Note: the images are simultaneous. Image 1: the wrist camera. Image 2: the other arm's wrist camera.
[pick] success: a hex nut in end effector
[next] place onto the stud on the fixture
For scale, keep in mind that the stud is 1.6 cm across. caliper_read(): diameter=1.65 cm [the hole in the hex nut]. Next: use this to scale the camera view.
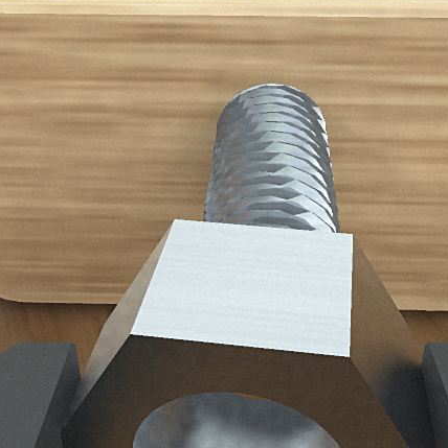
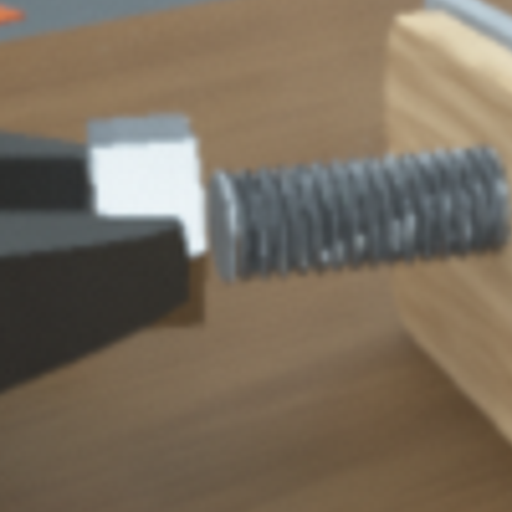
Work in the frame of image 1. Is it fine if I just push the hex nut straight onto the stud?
No. Tilt the hex nut's tail end 6 degrees to the right, pivoting on its leading end. Move the hex nut 1 mm to the right and 2 mm further from the camera. Then guide it straight on.
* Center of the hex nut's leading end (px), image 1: (261, 337)
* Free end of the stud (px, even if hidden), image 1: (269, 326)
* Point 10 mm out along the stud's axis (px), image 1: (269, 411)
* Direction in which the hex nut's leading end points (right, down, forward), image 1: [0.14, -0.49, 0.86]
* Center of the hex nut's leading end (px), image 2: (194, 218)
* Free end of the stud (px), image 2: (218, 228)
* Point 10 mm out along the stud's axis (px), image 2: (146, 236)
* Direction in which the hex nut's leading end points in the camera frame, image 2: [0.99, -0.07, 0.07]
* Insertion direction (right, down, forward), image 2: [0.98, -0.10, 0.18]
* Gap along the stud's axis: 3 mm
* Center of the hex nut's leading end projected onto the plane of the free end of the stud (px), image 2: (217, 215)
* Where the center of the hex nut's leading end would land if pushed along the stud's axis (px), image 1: (262, 313)

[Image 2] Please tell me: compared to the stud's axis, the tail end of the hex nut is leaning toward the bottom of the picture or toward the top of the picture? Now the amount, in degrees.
2 degrees up
